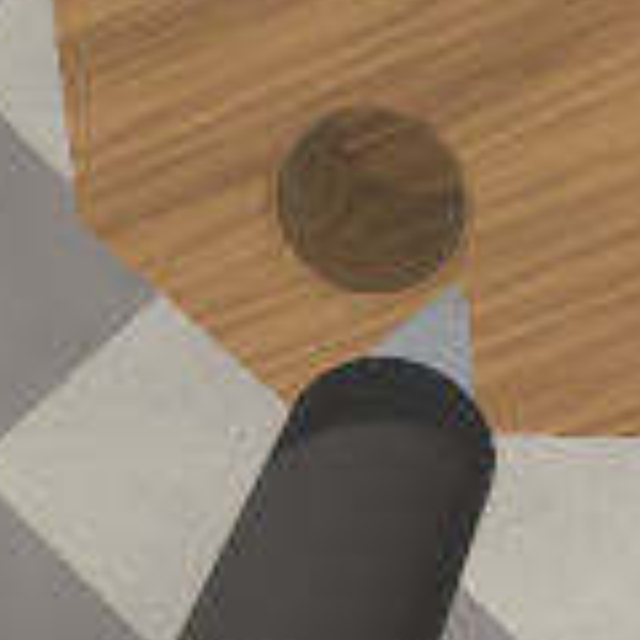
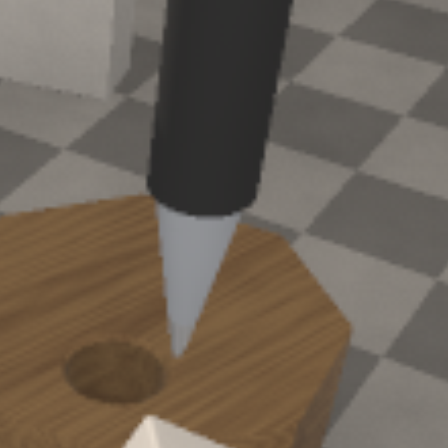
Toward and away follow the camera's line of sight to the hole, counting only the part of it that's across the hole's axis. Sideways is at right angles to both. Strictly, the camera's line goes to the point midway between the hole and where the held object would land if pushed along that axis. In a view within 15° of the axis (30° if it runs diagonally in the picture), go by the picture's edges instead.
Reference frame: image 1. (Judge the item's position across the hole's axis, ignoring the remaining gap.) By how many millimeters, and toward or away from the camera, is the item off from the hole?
1.5 mm away from the camera.
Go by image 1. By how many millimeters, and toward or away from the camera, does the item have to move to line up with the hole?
1.5 mm toward the camera.
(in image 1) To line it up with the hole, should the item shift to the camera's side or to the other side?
the camera's side
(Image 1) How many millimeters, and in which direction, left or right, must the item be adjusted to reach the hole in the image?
11.3 mm, left
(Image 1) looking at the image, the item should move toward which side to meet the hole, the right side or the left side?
the left side
